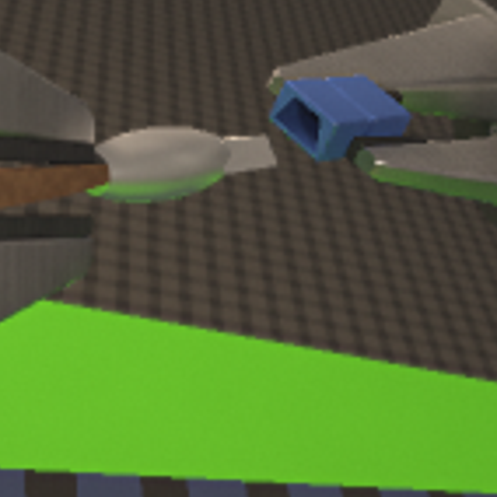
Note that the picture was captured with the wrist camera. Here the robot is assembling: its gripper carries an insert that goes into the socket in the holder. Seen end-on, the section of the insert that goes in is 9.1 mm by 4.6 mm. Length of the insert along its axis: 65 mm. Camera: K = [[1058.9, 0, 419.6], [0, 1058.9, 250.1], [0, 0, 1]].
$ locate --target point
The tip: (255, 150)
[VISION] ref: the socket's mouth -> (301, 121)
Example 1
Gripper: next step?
Roll the insert 37° clockwise, as seen from its tail end. Move the insert 3.7 mm up in the image and 2.6 mm farther from the camera. Then push it straight in.
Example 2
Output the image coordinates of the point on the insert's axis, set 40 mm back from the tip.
(36, 181)
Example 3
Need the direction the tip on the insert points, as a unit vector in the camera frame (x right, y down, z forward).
[0.55, -0.17, 0.82]
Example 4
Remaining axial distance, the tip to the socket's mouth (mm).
15.1 mm
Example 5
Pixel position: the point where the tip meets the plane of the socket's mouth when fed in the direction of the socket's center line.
(316, 141)
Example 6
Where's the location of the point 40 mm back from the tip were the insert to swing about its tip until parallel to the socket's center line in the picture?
(36, 181)
